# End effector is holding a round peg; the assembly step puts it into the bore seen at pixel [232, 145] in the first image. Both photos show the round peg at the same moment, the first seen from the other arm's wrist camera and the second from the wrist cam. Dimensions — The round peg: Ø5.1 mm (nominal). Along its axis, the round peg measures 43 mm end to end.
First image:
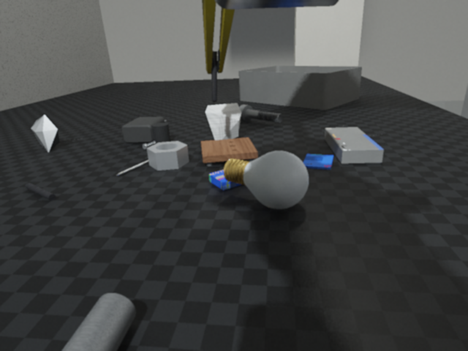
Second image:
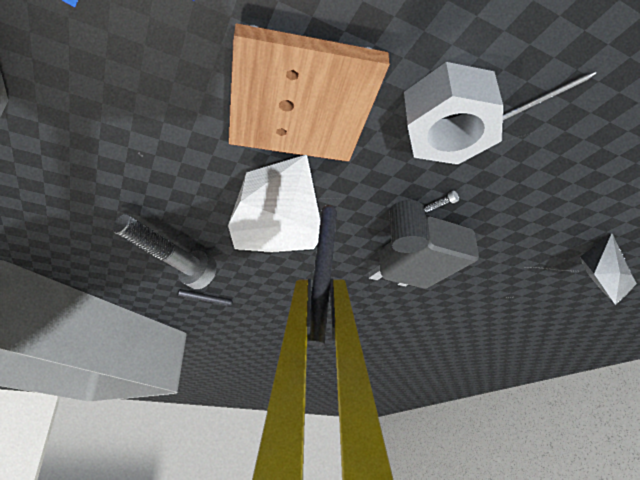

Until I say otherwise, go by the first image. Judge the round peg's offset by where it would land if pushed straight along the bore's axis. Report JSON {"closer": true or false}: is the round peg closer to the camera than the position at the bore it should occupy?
{"closer": true}
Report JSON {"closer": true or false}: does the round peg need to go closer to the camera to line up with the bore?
{"closer": false}
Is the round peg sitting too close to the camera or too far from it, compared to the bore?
Too close
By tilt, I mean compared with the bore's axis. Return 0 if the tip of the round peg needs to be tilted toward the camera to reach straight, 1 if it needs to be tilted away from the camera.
1
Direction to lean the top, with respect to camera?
Toward the camera.
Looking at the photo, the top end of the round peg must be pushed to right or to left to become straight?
left
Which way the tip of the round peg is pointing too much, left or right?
It points too much to the left.
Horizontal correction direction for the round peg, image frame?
right
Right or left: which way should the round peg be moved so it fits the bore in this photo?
right
